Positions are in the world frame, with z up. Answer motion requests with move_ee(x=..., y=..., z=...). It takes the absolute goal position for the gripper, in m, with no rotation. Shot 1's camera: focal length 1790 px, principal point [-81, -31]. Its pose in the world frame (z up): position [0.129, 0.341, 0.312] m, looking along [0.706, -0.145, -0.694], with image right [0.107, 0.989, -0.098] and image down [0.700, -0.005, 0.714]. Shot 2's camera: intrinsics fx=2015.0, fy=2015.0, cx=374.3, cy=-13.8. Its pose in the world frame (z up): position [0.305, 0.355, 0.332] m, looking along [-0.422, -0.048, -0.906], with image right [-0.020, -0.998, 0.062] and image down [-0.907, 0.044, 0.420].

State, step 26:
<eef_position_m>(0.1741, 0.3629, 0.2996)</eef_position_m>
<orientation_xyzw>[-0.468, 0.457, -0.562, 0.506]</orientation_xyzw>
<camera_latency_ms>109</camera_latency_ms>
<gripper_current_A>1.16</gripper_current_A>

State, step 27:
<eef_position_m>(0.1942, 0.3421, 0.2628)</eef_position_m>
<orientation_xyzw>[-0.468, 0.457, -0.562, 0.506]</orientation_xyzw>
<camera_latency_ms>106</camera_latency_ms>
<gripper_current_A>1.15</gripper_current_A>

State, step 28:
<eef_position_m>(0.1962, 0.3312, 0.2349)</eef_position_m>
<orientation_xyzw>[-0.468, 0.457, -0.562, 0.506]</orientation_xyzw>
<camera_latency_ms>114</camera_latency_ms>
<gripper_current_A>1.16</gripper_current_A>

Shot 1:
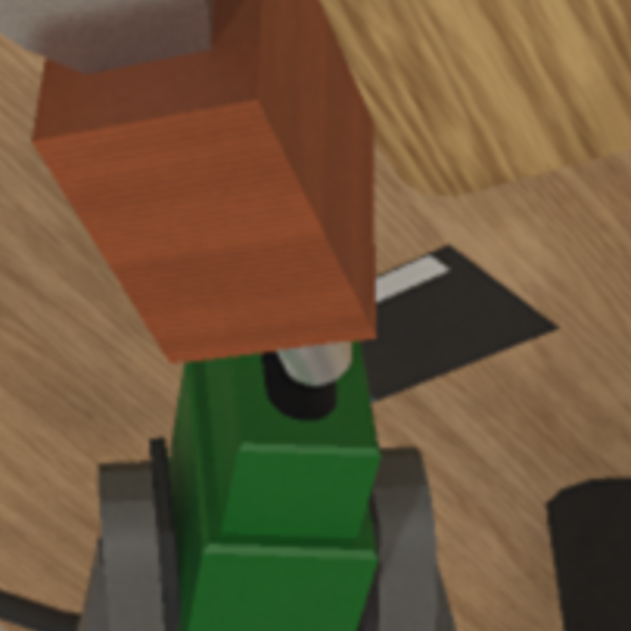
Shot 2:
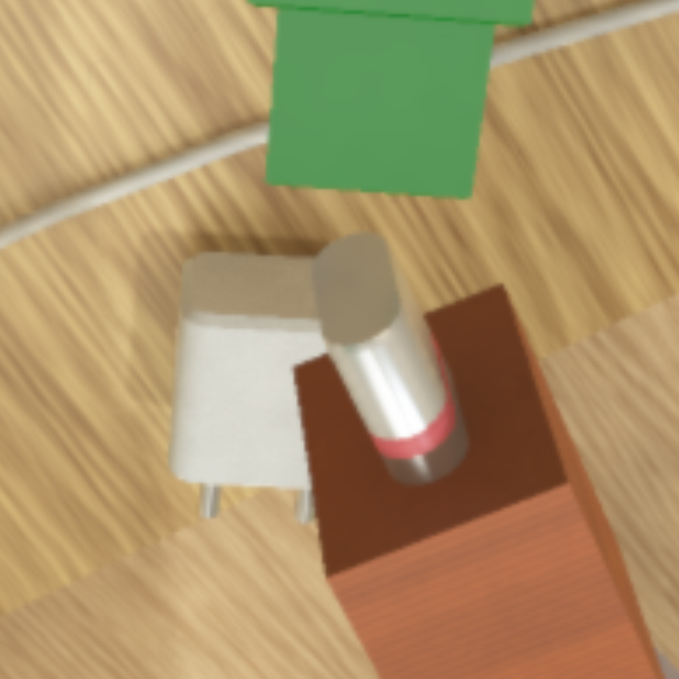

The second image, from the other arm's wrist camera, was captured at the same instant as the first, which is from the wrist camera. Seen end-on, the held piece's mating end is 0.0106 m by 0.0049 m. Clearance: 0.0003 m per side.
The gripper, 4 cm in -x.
move_ee(x=0.1562, y=0.3312, z=0.2349)
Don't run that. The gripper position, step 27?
(0.1942, 0.3421, 0.2628)
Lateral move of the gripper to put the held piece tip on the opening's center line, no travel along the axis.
move_ee(x=0.1966, y=0.3310, z=0.2310)
